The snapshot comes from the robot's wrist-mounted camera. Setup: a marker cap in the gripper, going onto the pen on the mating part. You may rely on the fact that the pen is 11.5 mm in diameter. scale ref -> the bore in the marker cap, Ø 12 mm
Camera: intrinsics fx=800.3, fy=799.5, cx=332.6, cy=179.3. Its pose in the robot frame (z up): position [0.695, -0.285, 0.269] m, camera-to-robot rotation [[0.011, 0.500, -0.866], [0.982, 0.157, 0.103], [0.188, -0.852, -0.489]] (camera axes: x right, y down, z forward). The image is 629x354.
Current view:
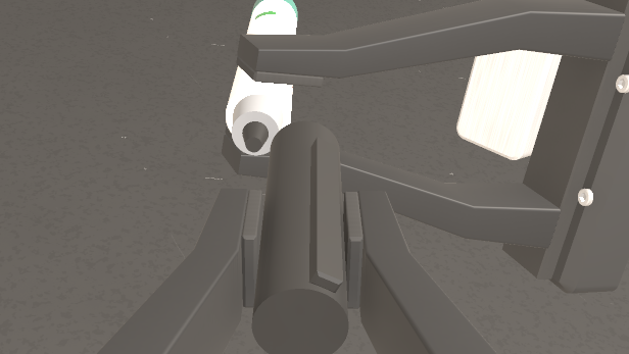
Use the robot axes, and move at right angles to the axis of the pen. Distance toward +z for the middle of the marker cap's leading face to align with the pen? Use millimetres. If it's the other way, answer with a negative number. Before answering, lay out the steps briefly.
Move to the right ≈ -10.8 mm, along [-0.01, 1.00, 0.08]
Move away from the viewer ≈ 0.2 mm, along [0.08, 0.08, -0.99]
z: -10.8 × 0.08 + 0.2 × -0.99 = -1.1 mm
=> -1.1
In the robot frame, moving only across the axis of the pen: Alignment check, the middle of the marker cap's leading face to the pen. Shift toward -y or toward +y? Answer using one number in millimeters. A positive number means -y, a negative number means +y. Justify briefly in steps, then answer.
Move to the right ≈ -10.8 mm, along [-0.01, 1.00, 0.08]
Move away from the viewer ≈ 0.2 mm, along [0.08, 0.08, -0.99]
y: -10.8 × 1.0 + 0.2 × 0.08 = -10.8 mm
=> 10.8
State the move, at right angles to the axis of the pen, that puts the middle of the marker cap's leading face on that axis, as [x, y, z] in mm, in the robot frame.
[0.1, -10.8, -1.0]
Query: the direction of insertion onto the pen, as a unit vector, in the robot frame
[-1.00, 0.00, -0.08]
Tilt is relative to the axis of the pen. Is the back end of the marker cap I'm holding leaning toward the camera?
No.
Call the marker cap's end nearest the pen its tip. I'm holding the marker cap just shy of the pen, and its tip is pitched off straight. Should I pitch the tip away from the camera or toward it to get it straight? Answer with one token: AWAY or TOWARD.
AWAY
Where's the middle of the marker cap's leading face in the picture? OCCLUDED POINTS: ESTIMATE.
(304, 151)
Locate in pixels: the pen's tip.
(253, 144)
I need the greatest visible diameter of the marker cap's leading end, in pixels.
69 px
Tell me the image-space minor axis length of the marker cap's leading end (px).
60 px
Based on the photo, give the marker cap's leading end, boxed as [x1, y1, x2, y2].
[270, 120, 339, 181]
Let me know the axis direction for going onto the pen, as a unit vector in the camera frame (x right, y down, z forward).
[-0.03, -0.43, 0.90]
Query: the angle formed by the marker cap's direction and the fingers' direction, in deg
5°
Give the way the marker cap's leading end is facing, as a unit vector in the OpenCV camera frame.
[-0.02, -0.51, 0.86]
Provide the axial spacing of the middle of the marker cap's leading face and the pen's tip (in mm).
1.5 mm
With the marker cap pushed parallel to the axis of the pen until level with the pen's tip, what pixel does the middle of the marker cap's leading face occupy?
(305, 148)
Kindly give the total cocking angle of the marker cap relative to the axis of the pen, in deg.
5°
